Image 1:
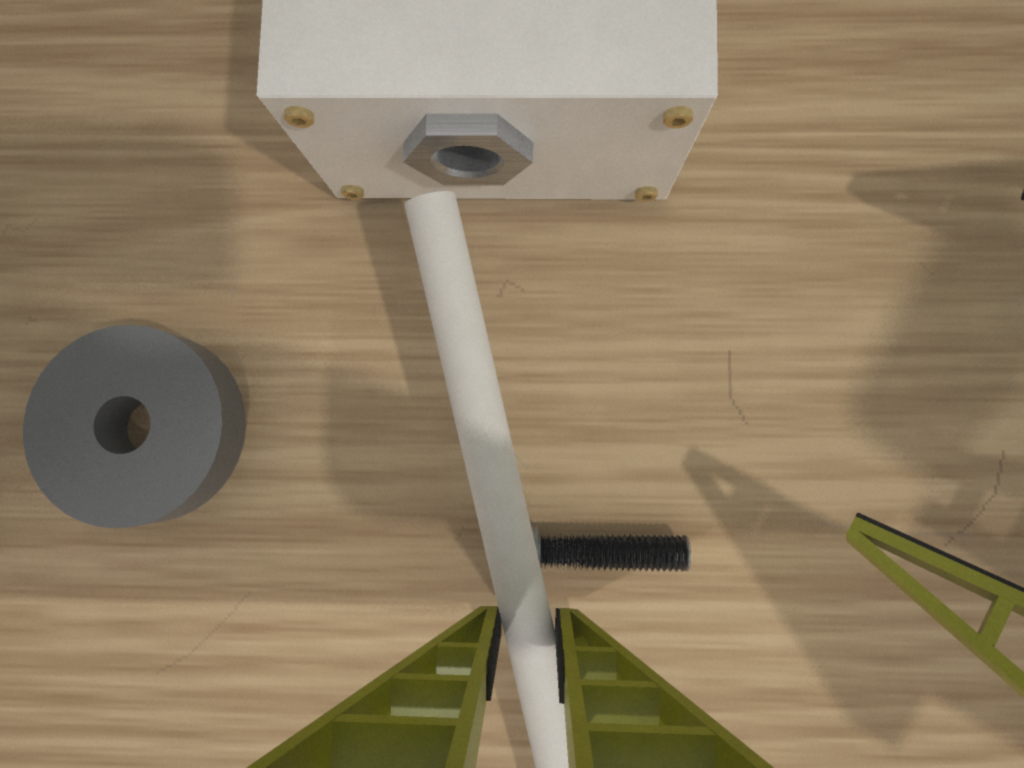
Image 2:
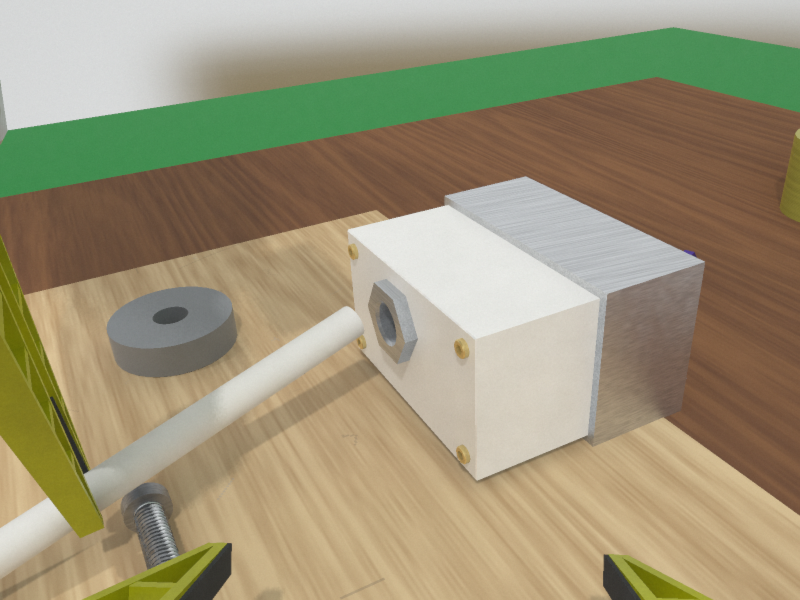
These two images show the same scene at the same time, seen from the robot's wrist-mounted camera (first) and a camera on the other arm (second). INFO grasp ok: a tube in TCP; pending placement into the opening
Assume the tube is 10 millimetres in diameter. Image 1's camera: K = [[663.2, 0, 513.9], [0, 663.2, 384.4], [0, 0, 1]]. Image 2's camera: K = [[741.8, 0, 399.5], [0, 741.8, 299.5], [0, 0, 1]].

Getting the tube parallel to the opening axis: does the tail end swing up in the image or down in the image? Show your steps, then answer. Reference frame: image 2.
Tip at [353, 320]
50 mm back along its center line: [211, 414]
If it were straight, that would be at [187, 369]
The difference has a component of 49.3 px down in the image
At about 3.67 px/mm, that's 49.3 / 3.67 = 13.4 mm
Its tail end leans asin(13.4 / 50) = 16° that way, so its tip points up in the image
=> Up

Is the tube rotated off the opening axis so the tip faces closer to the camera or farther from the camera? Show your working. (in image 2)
If it were straight, the tube would be seen about 72° from end-on
It's seen about 66° from end-on
Its tail end leans 72 - 66 = 6° closer to the camera, so its tip points farther from the camera
=> Farther

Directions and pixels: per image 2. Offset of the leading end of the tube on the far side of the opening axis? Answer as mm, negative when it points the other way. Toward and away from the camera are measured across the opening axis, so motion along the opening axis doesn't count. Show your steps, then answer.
Image 2: tip at [353, 320], opening at [385, 323]
Image 1: tip at [430, 199], opening at [467, 162]
Let g be the gap along the axis, d the offset away from image 2's camera, and s the offset downward in image 2
s ≈ -3.5 mm
In image 2 it looks 9.0 mm out along the axis: 0.94 g + 0.35 d = 9.0
In image 1 it looks -7.1 mm across the axis (right is positive): -0.77 d + 0.63 s = -7.1
Solving: g = 7.2 mm, d = 6.4 mm
=> +6.4
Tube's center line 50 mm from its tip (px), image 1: [487, 449]
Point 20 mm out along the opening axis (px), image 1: [464, 263]
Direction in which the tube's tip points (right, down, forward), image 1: [-0.22, -0.97, -0.06]
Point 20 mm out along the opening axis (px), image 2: [322, 342]
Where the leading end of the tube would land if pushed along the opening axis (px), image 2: [375, 314]
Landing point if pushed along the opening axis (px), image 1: [431, 163]

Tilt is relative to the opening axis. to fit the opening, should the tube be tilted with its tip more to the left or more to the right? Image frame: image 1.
right

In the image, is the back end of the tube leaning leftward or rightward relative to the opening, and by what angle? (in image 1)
Rightward, 15°
